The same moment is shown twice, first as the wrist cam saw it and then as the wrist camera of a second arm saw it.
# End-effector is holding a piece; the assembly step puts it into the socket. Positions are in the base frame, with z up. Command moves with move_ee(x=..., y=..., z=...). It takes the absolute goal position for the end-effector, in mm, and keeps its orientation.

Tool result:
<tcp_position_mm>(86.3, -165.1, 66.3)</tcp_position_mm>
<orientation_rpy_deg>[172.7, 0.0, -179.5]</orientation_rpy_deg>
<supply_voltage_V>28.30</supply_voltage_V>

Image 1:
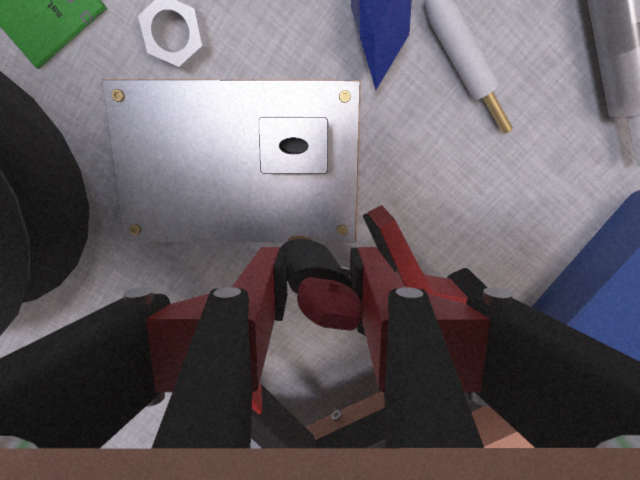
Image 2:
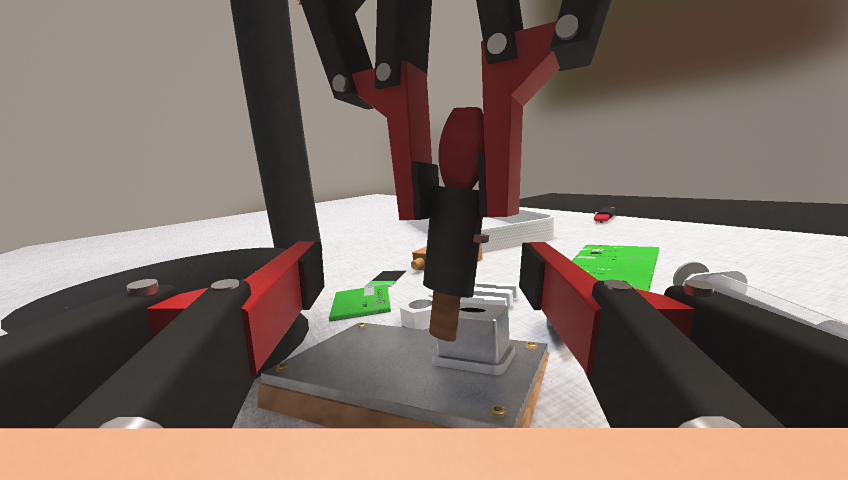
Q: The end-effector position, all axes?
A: (86.3, -165.1, 66.3)
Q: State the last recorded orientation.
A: [172.7, 0.0, -179.5]
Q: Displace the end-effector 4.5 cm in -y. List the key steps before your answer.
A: Now at (86.3, -165.1, 66.3)
Move by (0.0, -45.0, 0.0)
x: 86.3 + 0.0 = 86.3
y: -165.1 - 45.0 = -210.1
z: 66.3 + 0.0 = 66.3
Answer: move_ee(x=86.3, y=-210.1, z=66.3)
